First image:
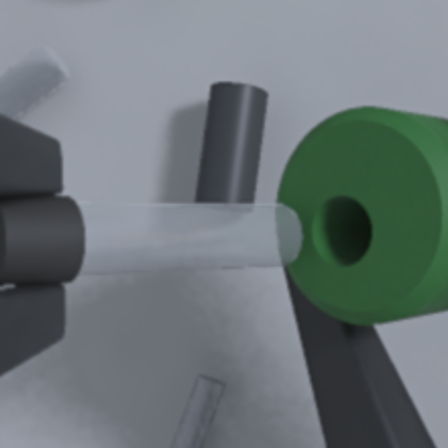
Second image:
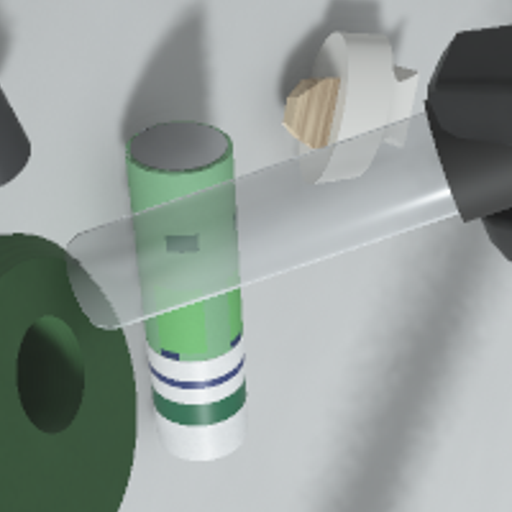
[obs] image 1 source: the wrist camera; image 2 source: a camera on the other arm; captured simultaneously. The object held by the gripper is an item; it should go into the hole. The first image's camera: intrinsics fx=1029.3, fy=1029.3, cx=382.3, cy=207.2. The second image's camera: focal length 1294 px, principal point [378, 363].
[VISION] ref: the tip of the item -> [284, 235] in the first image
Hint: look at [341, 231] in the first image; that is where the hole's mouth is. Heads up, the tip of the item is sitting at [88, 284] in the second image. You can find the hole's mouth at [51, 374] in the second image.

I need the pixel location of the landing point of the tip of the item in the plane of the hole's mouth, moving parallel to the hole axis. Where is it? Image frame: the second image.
[74, 285]
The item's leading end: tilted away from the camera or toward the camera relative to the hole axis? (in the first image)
Toward
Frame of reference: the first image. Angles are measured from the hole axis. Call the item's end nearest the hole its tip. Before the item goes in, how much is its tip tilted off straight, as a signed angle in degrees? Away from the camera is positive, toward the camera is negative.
-18°
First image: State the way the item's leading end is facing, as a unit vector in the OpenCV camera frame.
[0.74, 0.00, 0.67]
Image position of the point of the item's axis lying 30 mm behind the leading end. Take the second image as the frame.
[387, 181]
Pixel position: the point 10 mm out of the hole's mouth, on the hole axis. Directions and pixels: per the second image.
[147, 371]
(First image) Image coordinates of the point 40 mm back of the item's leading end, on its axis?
[32, 240]
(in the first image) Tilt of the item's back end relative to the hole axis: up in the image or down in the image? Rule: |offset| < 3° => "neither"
neither
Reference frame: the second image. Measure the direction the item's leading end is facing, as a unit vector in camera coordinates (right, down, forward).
[-0.94, 0.30, 0.16]
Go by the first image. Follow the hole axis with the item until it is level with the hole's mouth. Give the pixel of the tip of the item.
[290, 235]
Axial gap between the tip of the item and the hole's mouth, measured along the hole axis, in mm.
2 mm
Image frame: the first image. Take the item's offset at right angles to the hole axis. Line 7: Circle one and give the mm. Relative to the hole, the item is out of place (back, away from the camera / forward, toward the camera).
Back, away from the camera, 9 mm
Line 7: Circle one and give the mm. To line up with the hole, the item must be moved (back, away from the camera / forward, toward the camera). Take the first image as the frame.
Forward, toward the camera, 9 mm
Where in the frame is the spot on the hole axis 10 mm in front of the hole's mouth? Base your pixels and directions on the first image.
[304, 232]
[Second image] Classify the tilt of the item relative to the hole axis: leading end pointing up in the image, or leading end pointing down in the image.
Down
